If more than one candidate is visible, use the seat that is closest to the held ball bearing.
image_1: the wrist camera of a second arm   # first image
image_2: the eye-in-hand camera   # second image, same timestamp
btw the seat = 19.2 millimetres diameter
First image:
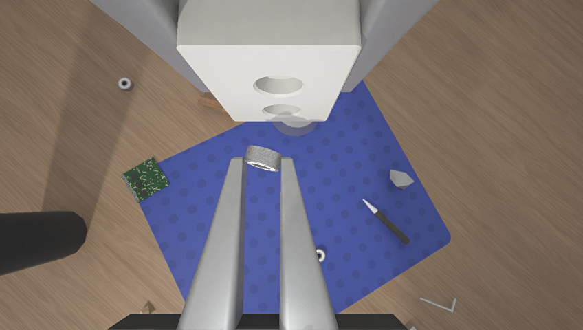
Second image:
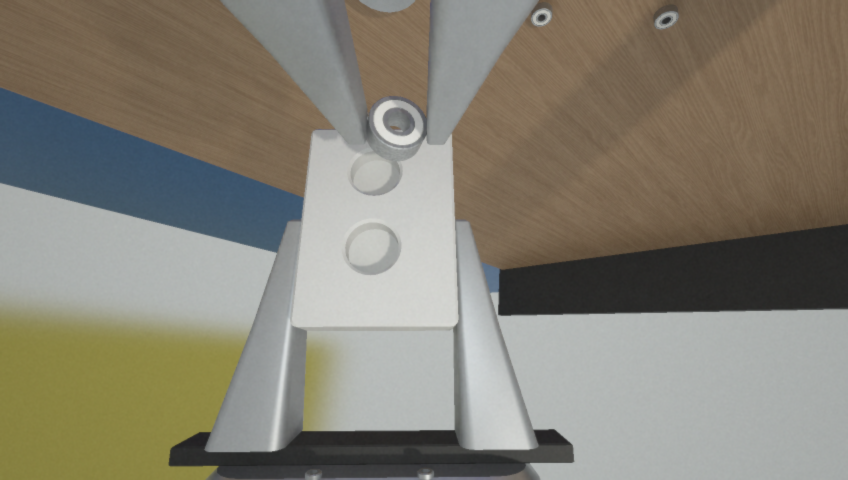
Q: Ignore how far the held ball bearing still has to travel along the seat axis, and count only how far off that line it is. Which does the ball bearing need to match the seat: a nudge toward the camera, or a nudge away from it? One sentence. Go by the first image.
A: It needs a nudge toward the camera.

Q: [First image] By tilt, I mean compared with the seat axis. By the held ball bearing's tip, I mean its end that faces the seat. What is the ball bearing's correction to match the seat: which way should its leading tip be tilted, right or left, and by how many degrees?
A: Left, 15 degrees

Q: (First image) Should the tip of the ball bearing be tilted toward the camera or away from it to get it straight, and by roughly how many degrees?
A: Toward the camera, 3°

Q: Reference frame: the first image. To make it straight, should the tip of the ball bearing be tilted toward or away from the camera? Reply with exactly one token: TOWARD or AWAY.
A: TOWARD

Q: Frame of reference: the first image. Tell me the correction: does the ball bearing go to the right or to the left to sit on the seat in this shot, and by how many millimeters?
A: To the right, 8.6 millimeters

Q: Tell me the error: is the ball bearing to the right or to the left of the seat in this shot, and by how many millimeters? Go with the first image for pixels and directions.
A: To the left, 8.6 millimeters
